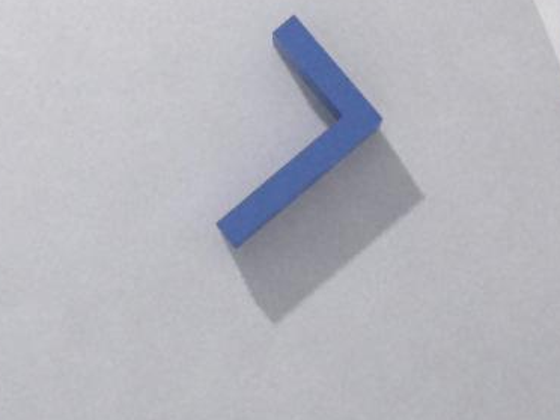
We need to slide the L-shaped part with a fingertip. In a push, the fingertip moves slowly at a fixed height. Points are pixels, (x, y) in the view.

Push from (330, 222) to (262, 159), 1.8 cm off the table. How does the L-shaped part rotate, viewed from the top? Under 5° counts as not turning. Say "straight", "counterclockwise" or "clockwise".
clockwise
